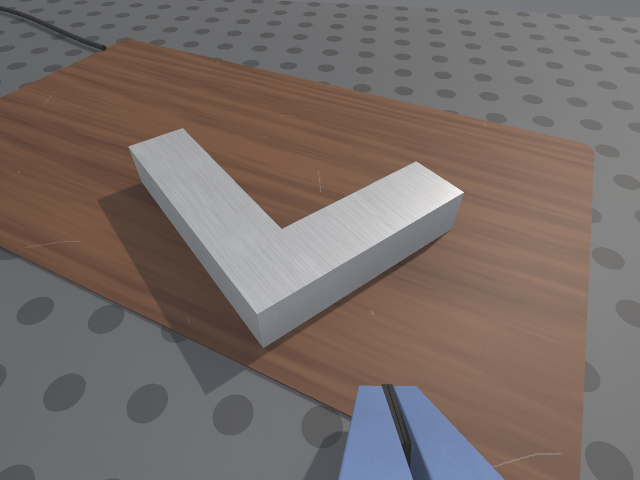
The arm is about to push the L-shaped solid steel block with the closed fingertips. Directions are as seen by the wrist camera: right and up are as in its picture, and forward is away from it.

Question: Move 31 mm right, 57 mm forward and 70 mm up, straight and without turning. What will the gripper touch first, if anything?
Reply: The L-shaped solid steel block
